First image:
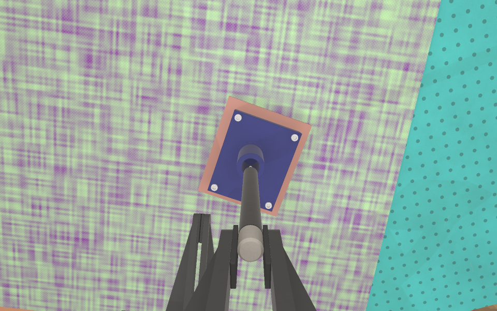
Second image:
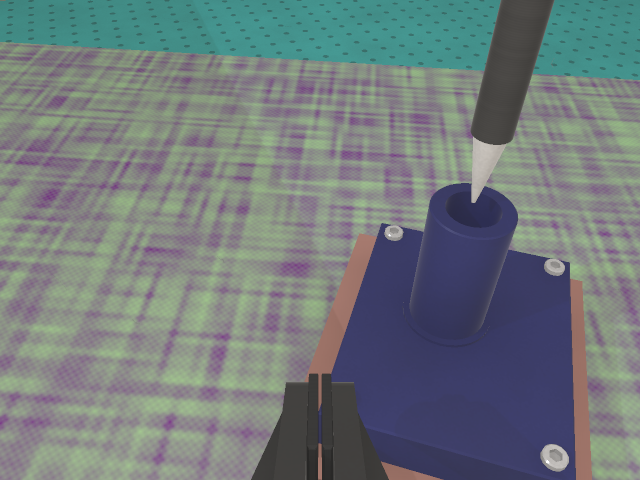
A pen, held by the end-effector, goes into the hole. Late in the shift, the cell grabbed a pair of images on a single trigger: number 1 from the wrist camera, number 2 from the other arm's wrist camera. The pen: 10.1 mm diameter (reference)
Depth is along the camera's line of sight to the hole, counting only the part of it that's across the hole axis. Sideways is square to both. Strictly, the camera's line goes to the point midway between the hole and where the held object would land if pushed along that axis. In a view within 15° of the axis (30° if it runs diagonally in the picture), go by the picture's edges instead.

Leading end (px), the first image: [250, 166]
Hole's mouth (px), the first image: [250, 167]
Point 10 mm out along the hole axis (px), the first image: [250, 170]
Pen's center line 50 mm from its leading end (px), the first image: [250, 186]
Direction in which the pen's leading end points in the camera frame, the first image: [0.00, -0.21, 0.98]
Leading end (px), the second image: [473, 201]
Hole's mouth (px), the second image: [473, 208]
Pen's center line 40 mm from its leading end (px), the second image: [511, 58]
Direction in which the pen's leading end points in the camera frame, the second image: [-0.02, 0.73, 0.69]
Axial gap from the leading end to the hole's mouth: 1.4 mm
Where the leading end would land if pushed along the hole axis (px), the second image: [472, 206]
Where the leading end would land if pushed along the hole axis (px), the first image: [250, 165]
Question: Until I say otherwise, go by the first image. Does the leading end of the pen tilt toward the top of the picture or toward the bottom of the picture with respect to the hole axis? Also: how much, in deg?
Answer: 0°
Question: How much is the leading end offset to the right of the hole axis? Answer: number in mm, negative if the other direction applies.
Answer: -0.1
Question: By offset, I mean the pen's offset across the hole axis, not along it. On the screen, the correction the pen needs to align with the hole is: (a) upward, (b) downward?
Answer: (b) downward
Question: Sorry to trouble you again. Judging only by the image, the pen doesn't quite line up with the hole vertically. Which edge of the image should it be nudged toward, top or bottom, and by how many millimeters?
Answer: Bottom, 1.2 mm
